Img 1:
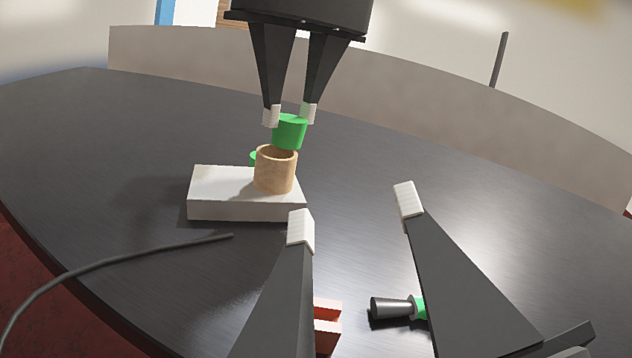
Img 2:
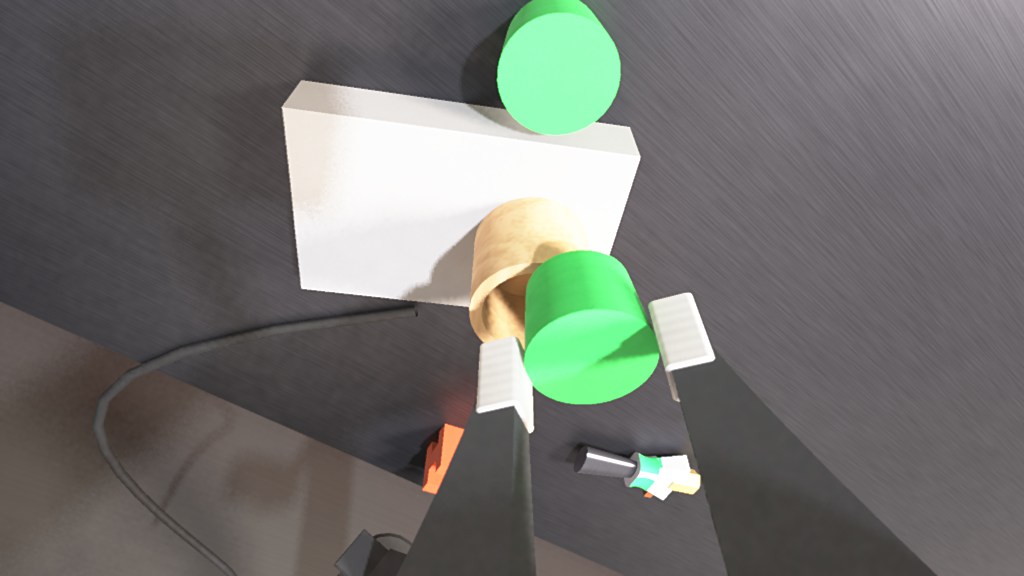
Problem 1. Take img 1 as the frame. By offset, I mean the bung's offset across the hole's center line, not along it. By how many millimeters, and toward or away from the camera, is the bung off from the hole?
12.9 mm away from the camera.

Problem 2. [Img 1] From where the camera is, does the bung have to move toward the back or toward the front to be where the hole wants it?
front

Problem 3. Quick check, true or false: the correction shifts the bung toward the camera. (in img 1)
True

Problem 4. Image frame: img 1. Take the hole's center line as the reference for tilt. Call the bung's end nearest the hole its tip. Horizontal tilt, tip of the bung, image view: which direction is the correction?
Right

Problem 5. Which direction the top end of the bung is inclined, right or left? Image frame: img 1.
It is inclined to the right.

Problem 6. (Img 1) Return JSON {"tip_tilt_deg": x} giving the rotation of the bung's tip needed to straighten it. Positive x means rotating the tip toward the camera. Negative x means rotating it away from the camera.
{"tip_tilt_deg": -2}

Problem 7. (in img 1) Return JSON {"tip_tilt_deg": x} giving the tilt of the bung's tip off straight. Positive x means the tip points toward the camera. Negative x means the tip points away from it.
{"tip_tilt_deg": 2}

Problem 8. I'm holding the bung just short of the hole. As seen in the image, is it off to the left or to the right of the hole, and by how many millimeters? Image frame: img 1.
To the right, 6.1 mm
